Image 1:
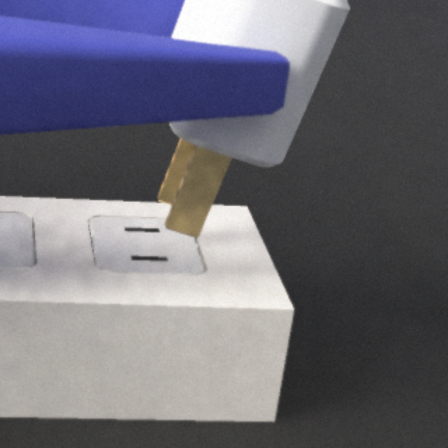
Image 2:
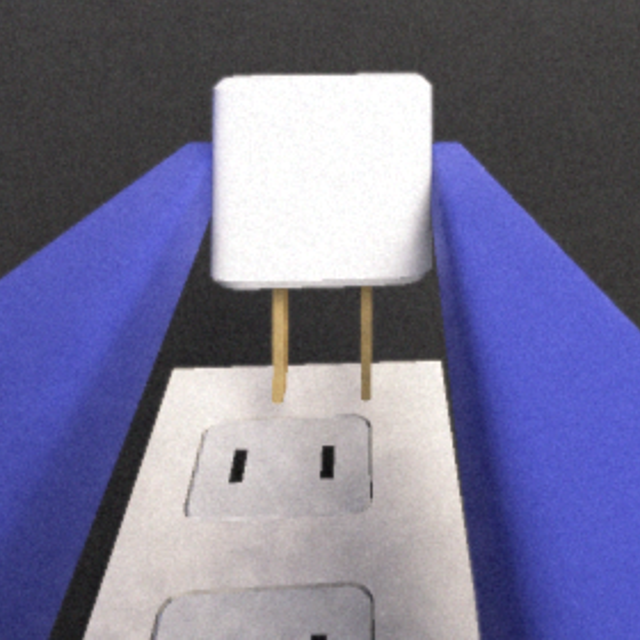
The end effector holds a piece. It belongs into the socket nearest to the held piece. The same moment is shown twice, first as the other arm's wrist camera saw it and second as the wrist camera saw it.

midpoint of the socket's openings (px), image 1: [145, 243]
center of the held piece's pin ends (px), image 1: [176, 218]
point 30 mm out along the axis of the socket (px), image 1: [161, 85]
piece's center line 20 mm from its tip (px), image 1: [218, 115]
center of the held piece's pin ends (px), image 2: [323, 394]
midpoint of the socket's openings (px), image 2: [283, 463]
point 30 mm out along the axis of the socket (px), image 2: [283, 270]
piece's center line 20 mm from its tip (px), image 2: [324, 256]
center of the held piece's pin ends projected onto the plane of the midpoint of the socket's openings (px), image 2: [322, 441]
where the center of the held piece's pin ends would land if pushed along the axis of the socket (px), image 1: [172, 257]
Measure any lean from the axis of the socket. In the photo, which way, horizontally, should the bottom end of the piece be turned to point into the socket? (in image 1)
Right
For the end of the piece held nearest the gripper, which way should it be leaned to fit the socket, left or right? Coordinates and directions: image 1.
left
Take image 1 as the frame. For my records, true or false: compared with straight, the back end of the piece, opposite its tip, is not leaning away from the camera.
False
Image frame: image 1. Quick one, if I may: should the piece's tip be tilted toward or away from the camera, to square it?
Away
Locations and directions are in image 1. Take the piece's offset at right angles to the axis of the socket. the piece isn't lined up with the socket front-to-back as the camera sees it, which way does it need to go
back, away from the camera
